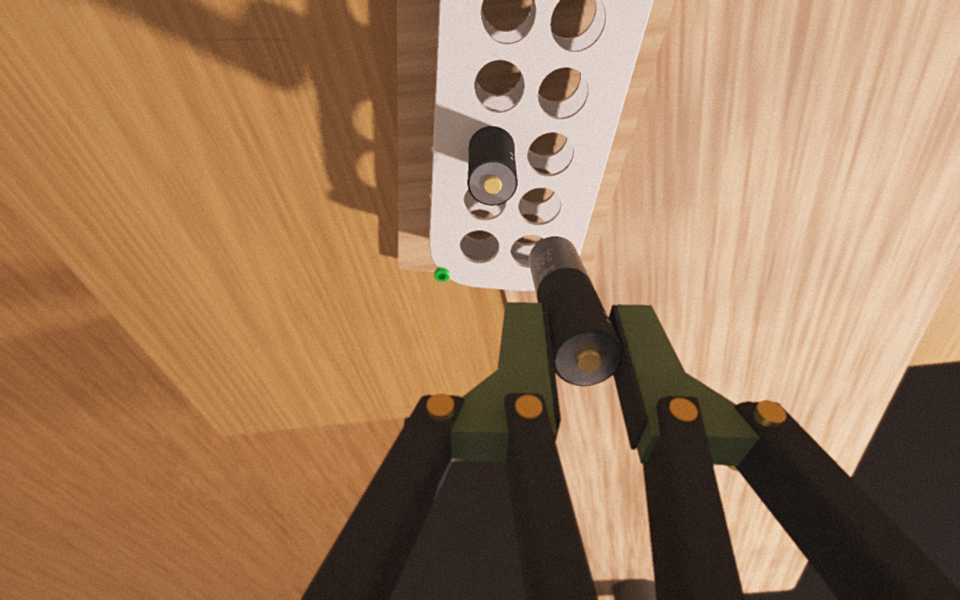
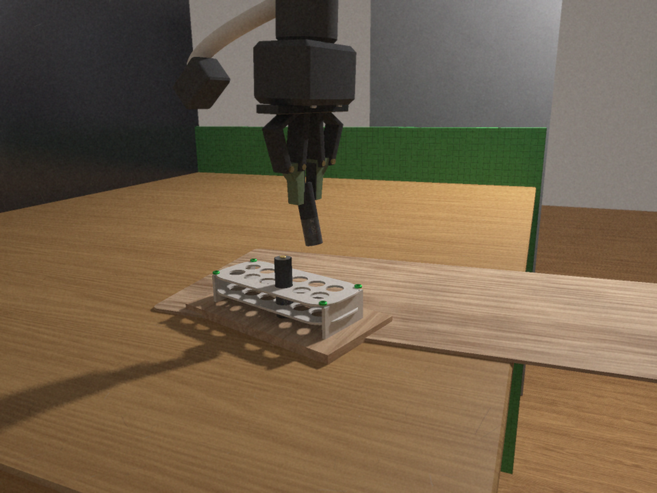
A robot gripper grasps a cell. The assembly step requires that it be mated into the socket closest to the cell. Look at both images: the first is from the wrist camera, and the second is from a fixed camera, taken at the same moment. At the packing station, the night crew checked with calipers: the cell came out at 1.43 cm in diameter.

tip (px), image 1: (552, 258)
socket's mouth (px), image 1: (539, 207)
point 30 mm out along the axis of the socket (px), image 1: (548, 258)
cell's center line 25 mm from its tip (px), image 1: (567, 299)
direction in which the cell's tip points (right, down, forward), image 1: [-0.01, -0.48, 0.88]
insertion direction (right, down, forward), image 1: [0.01, -0.65, 0.76]
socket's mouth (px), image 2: (316, 283)
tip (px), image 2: (314, 244)
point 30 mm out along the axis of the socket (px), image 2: (315, 248)
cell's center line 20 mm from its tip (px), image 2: (309, 220)
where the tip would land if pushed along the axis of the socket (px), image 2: (315, 282)
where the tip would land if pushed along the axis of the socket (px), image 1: (542, 202)
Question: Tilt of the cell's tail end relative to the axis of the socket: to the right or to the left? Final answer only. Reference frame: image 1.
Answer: right
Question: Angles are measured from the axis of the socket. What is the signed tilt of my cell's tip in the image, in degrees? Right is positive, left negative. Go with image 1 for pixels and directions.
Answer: -4°
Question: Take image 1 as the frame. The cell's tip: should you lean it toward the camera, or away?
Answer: toward
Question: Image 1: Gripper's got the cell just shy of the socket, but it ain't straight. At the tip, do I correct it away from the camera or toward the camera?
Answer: Toward
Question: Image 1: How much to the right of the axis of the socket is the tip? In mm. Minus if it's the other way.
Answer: +1
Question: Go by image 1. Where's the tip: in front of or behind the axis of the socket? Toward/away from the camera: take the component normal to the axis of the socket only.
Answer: in front
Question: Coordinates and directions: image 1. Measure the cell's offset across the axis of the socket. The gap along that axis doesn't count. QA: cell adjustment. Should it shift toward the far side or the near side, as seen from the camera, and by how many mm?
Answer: Far side, 2 mm
